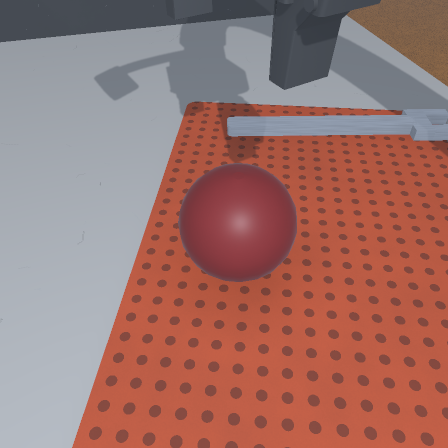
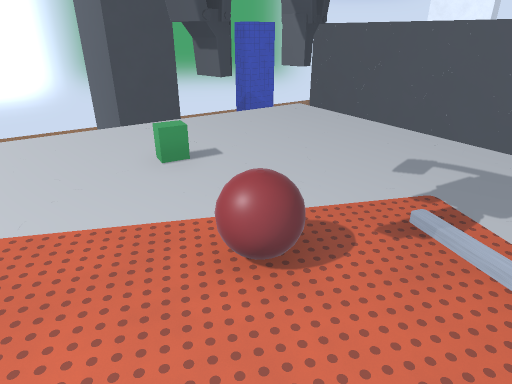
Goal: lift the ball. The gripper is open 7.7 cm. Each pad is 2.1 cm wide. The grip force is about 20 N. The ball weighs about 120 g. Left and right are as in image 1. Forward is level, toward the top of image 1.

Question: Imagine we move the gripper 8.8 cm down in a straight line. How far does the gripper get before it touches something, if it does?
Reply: All the way
